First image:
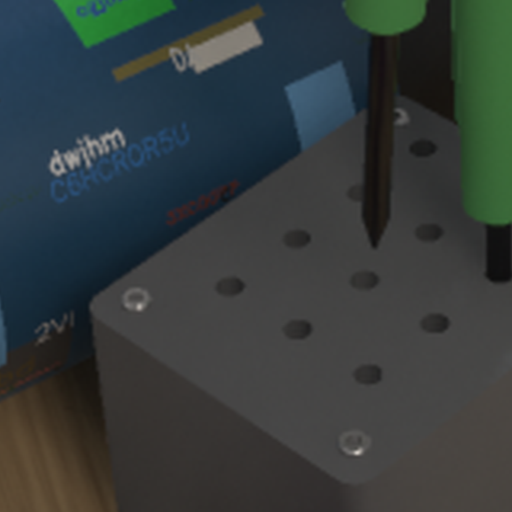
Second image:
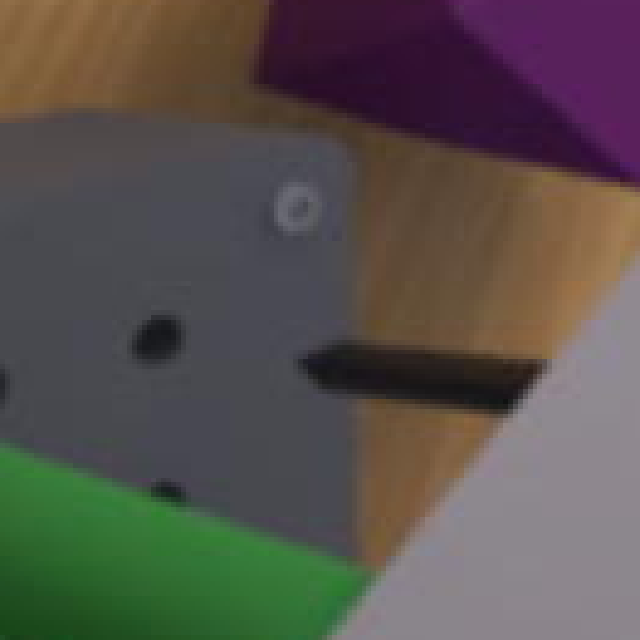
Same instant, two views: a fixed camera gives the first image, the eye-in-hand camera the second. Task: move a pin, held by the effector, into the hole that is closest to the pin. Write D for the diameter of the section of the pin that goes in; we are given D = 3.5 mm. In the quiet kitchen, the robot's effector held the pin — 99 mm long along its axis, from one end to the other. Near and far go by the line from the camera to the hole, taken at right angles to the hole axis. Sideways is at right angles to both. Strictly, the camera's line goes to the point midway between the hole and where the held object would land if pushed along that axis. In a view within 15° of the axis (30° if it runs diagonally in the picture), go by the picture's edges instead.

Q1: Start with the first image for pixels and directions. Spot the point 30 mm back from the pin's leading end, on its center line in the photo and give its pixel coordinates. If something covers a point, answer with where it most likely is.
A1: (382, 65)
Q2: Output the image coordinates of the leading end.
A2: (374, 248)
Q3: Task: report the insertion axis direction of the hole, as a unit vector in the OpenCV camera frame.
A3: [0.08, 0.80, 0.60]
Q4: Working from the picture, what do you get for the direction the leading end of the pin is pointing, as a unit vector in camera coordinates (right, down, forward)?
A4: [0.01, 0.78, 0.63]
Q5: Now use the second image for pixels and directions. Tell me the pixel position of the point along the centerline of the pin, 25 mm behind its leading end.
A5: (496, 385)
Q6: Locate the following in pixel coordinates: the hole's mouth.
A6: (158, 341)
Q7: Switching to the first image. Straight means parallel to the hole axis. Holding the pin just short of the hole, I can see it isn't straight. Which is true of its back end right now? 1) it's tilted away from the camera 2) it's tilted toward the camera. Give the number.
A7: 2
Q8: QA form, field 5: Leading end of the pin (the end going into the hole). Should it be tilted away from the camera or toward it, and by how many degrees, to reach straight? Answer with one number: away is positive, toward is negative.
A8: -2°
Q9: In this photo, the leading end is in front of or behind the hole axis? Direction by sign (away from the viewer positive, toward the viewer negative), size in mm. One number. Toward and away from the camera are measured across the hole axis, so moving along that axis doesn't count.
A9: -0.4
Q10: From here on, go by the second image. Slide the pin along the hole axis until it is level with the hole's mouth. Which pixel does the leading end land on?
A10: (146, 324)
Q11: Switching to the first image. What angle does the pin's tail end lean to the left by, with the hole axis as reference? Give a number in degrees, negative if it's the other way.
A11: -4
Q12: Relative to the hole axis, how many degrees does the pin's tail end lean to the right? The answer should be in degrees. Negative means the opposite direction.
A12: +4
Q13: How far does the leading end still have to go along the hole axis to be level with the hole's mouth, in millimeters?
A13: 22.3 mm
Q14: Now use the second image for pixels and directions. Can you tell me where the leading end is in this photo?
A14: (299, 362)
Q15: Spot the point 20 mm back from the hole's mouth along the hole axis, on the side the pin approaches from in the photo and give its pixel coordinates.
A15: (294, 375)
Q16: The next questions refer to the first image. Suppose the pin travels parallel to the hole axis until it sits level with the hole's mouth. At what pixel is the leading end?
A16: (381, 376)
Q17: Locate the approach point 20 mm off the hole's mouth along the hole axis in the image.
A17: (361, 259)
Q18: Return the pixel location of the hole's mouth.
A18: (368, 374)
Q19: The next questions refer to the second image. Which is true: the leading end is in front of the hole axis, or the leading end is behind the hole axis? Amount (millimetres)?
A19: In front, 1.5 mm
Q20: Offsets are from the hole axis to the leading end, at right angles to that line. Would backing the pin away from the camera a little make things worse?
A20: No
